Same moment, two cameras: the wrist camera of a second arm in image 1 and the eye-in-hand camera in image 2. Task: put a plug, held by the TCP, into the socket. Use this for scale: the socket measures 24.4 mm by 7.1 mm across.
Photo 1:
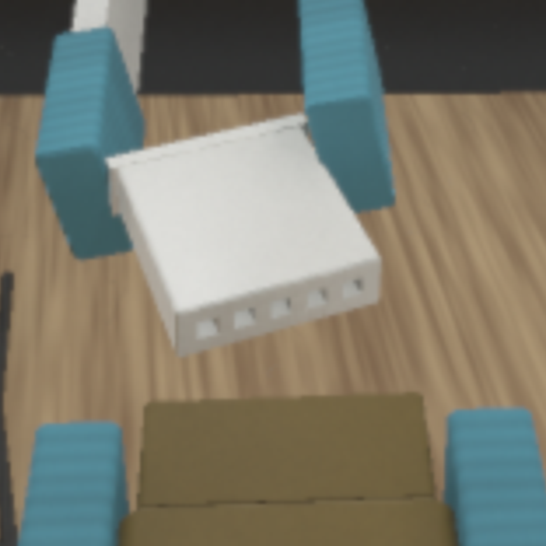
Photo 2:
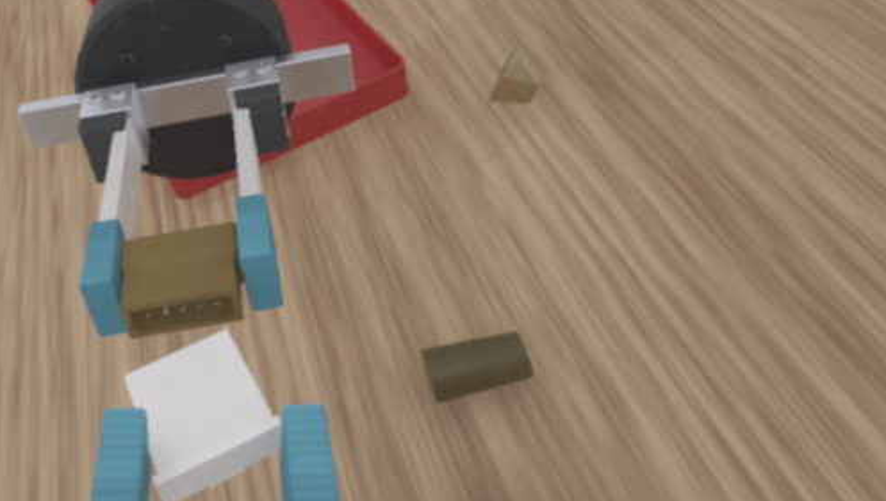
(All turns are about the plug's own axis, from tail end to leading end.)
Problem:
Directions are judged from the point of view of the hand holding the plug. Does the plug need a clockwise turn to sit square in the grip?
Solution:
yes
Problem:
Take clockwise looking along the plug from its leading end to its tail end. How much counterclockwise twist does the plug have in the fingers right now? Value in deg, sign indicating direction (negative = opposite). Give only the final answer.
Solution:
-13
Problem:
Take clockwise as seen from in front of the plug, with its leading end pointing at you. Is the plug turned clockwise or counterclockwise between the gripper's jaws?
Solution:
clockwise
